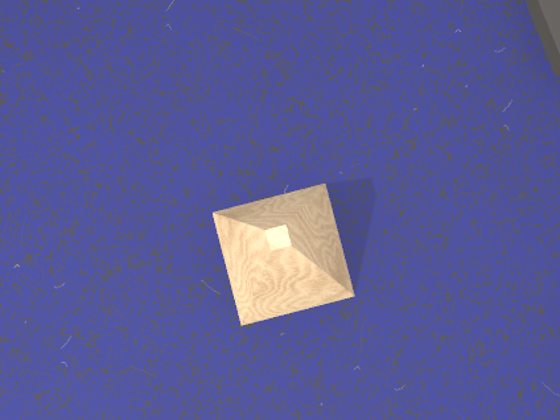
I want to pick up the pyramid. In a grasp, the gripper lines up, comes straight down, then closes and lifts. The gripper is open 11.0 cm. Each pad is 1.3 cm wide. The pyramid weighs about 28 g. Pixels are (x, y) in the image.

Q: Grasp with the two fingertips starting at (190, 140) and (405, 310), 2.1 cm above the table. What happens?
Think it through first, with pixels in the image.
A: Way in: clear.
The fingers overlap it by 2.4 cm from their tips.
They meet a corner or a slope.
That's too steep for friction to hold.
Answer: It slips out as the fingers close.
